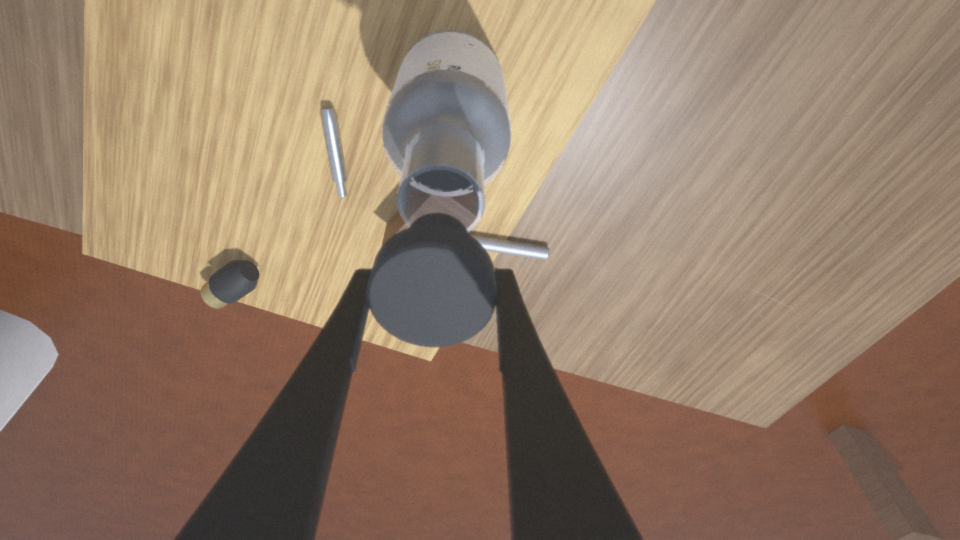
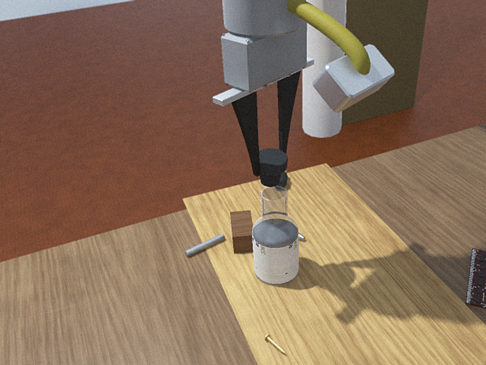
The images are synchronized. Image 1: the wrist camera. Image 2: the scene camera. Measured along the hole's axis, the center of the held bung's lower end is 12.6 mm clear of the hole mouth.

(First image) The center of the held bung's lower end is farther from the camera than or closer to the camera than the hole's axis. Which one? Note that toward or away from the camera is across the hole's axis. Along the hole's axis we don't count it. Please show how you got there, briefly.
The first image: leading end at [437, 241], hole at [440, 204]
The second image: leading end at [270, 181], hole at [274, 193]
Let g be the gap along the axis, d the offset away from the first image's camera, and s the offset to the right in the first image
s ≈ 0.1 mm
In the first image it looks 11.8 mm out along the axis: 0.52 g + 0.85 d = 11.8
In the second image it looks 13.0 mm out along the axis: 0.82 g + 0.44 d - 0.37 s = 13.0
Solving: g = 12.6 mm, d = 6.2 mm
Final answer: Farther
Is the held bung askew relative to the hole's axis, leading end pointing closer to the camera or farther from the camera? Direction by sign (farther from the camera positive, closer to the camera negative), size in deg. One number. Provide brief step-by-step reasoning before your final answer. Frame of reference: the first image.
Leading end at [437, 241]
30 mm back along its center line: [432, 296]
If it were straight, that would be at [432, 303]
The difference has a component of 7.3 px closer to the camera
At about 2.68 px/mm, that's 7.3 / 2.68 = 2.7 mm
Its tail end leans asin(2.7 / 30) = 5° that way, so its leading end points farther from the camera
Final answer: 5
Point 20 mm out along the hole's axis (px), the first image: [437, 239]
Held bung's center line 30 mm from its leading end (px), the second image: [271, 158]
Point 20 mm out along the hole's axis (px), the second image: [273, 177]
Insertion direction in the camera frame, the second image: [0.06, 0.83, 0.55]
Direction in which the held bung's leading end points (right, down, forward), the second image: [0.00, 0.80, 0.60]
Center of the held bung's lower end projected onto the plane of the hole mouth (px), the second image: [270, 190]
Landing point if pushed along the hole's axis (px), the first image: [439, 219]
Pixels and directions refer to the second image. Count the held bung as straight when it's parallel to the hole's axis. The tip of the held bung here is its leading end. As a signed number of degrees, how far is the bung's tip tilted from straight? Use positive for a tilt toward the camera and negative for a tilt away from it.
-4°
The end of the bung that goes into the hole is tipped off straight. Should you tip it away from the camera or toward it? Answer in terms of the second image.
toward
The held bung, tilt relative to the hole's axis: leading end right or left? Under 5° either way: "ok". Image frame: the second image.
ok
